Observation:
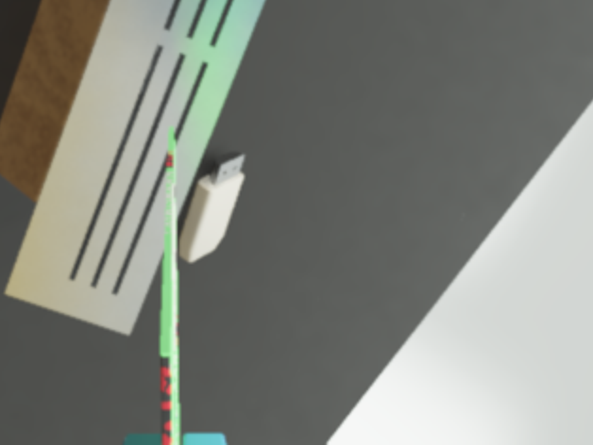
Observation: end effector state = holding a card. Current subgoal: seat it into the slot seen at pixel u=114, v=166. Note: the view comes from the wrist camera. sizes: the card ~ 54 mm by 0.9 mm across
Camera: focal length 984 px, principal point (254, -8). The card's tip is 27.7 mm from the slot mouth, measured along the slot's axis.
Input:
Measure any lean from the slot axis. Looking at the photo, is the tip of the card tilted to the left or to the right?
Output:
To the left.
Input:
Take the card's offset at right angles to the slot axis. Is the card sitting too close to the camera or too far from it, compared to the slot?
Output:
Too far
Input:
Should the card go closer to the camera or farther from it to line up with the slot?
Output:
Closer
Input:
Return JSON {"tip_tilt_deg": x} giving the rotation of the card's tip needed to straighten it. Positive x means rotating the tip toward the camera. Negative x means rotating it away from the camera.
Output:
{"tip_tilt_deg": 10.8}
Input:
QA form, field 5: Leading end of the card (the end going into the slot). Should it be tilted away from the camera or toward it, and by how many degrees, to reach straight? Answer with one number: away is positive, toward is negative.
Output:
-10.8°
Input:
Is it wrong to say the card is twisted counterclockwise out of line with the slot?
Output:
No
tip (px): (173, 279)
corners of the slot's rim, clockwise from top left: (155, 49), (161, 51), (75, 277), (69, 275)
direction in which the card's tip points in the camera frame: [-0.08, -0.09, 0.99]
